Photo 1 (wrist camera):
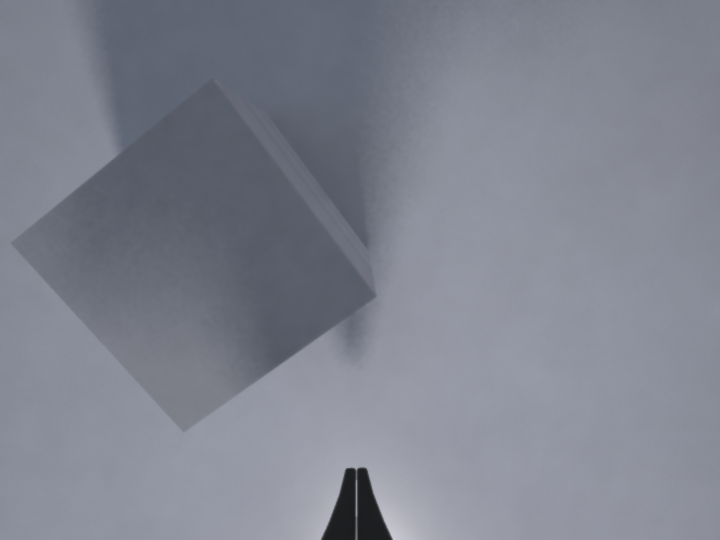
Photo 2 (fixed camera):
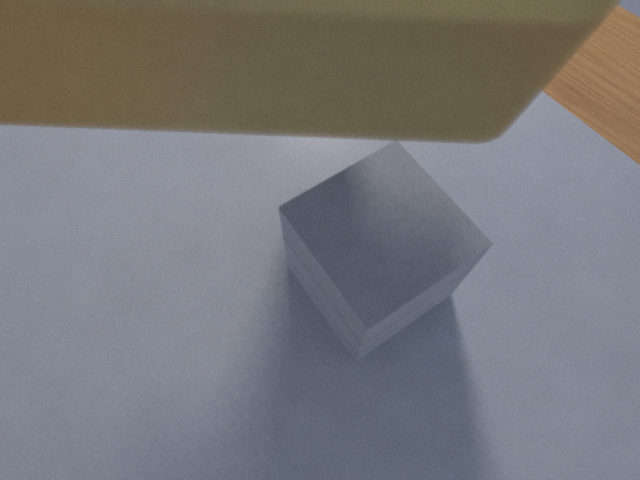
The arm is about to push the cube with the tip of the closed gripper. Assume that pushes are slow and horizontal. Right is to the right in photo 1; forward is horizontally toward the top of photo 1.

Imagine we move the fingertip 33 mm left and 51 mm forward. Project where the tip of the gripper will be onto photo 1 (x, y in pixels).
(229, 311)

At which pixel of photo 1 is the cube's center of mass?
(230, 248)

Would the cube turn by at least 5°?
Yes.

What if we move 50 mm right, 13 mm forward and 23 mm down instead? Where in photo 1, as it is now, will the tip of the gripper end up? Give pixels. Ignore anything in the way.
(506, 399)

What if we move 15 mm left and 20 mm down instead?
(311, 442)
